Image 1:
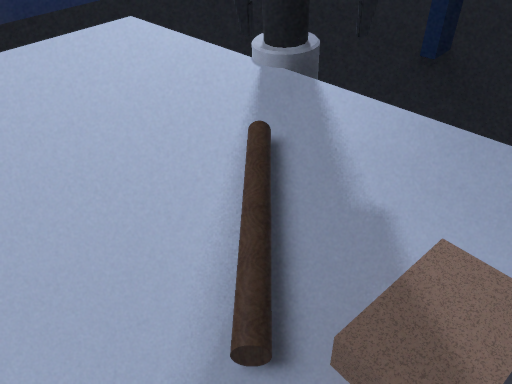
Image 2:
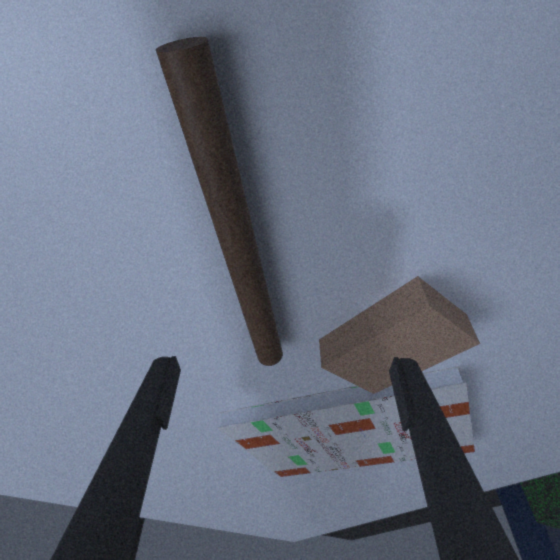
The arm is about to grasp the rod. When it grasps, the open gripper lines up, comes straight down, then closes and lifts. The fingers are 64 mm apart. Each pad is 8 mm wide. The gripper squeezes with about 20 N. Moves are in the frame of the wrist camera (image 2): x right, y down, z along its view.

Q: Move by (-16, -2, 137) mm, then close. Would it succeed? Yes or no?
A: No
